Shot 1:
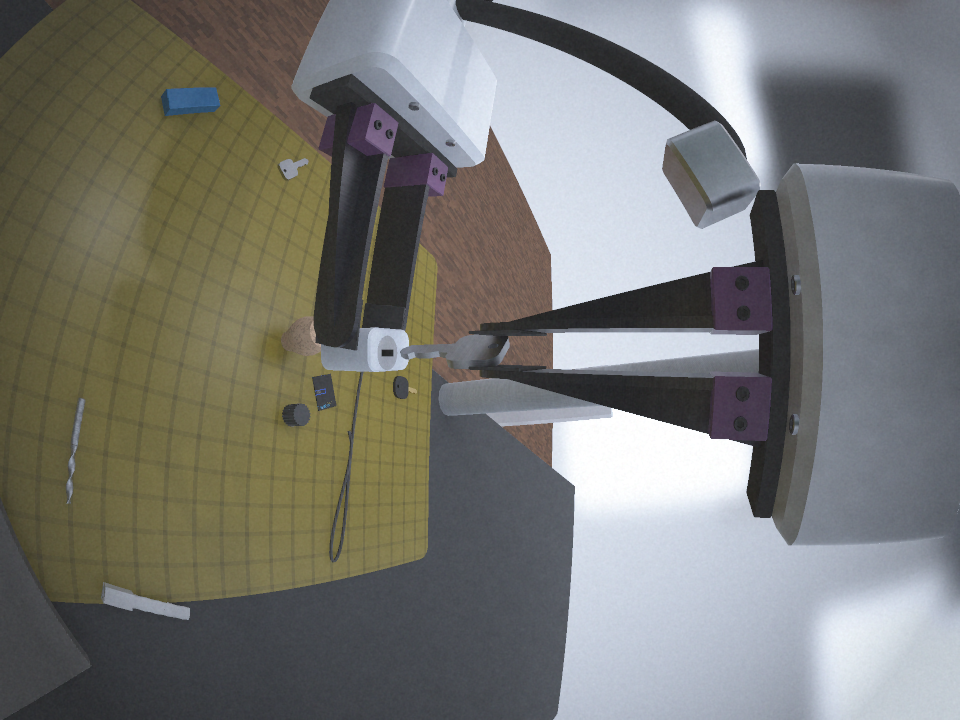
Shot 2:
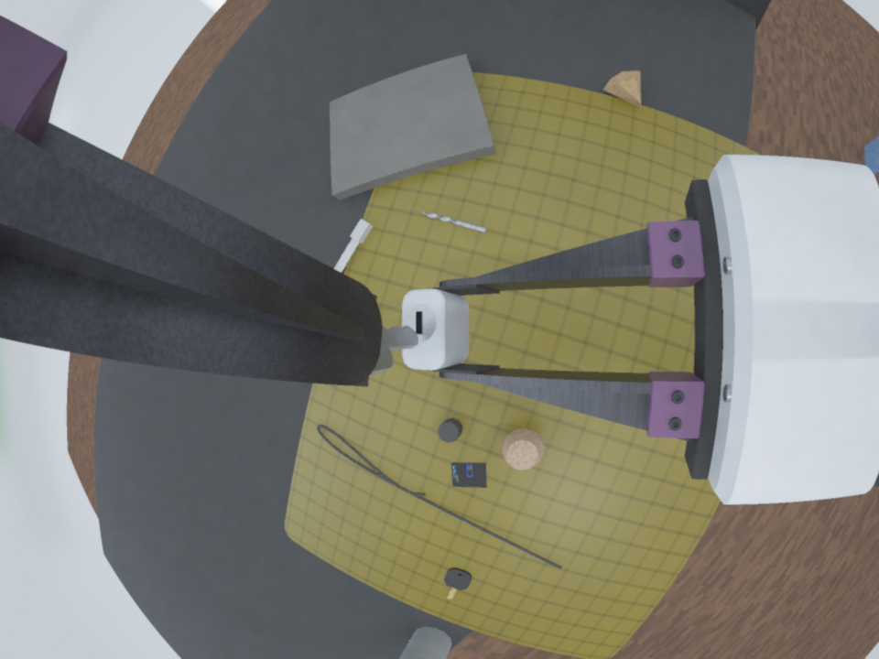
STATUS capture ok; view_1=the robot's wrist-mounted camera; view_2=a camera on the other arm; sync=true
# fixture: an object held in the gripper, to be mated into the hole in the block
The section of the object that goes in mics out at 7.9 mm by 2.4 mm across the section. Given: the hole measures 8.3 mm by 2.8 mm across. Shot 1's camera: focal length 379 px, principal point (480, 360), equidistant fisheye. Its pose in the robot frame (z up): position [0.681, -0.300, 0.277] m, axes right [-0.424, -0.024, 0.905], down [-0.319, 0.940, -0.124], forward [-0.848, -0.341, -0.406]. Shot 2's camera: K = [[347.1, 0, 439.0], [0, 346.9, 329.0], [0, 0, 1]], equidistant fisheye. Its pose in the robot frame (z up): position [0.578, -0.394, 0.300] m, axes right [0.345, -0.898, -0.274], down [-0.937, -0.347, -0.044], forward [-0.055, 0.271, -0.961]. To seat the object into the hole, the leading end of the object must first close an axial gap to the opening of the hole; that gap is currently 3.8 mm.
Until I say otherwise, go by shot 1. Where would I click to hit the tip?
(401, 352)

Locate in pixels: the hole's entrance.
(387, 352)

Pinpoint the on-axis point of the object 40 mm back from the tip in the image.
(494, 350)

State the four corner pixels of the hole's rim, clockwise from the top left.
(381, 349), (393, 349), (393, 356), (381, 356)

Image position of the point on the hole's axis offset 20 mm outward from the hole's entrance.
(430, 353)

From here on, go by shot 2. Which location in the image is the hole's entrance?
(418, 322)

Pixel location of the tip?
(414, 336)

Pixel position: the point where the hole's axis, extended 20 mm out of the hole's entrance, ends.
(389, 321)

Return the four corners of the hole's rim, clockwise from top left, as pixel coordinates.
(415, 311), (422, 311), (422, 334), (415, 334)

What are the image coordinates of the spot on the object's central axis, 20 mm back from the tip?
(384, 337)

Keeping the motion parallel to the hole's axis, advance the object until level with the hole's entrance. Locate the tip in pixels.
(419, 335)

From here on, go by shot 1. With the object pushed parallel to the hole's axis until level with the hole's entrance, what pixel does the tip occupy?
(394, 352)

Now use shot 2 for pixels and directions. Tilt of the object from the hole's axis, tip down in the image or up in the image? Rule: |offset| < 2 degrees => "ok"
ok

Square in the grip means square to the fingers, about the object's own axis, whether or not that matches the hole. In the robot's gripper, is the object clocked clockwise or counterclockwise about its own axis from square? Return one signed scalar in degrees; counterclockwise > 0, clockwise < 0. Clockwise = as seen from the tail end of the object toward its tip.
28

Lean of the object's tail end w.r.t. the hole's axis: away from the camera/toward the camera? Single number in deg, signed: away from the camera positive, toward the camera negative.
-2

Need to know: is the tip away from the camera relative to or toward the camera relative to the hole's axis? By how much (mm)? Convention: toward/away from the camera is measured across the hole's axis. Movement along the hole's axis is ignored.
toward, 0.1 mm

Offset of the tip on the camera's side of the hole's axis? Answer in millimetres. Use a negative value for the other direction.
0.1

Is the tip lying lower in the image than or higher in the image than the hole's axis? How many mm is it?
lower, 4.7 mm

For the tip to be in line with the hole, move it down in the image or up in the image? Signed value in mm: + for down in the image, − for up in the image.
-4.7

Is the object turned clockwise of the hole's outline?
No.

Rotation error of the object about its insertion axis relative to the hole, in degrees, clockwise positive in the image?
-28
